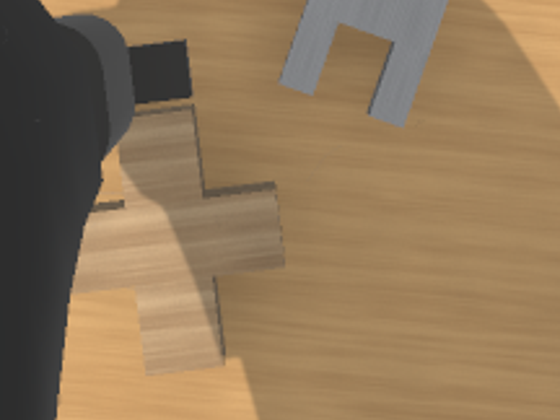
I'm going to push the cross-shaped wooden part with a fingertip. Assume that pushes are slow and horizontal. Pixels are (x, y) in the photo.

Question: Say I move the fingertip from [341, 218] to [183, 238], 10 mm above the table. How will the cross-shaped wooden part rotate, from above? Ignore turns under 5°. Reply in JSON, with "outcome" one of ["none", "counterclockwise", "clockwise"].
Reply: {"outcome": "none"}
